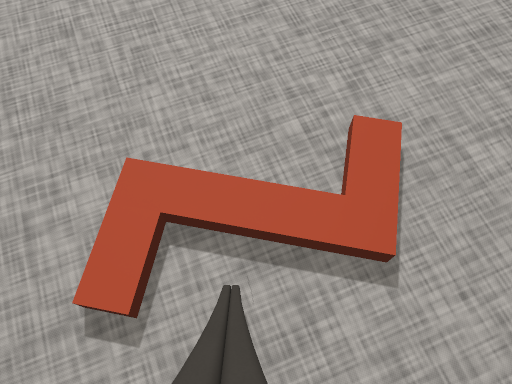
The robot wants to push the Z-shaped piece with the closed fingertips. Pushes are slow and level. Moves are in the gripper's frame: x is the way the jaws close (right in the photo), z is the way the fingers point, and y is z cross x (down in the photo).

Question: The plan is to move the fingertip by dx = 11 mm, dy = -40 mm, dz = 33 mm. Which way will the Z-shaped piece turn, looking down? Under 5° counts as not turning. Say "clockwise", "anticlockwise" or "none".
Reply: none

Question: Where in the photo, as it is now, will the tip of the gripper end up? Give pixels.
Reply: (256, 190)

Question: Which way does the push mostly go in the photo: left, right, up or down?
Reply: up
